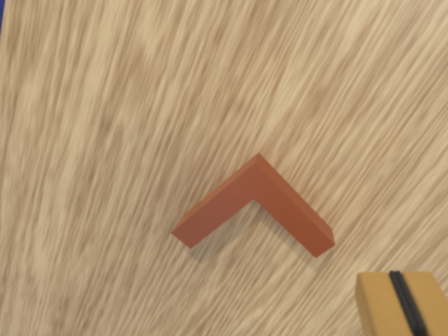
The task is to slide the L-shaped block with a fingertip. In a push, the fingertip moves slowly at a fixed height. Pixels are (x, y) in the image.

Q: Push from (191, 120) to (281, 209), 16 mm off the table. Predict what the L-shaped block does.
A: It slides, and turns clockwise by about 40° (seen from above).
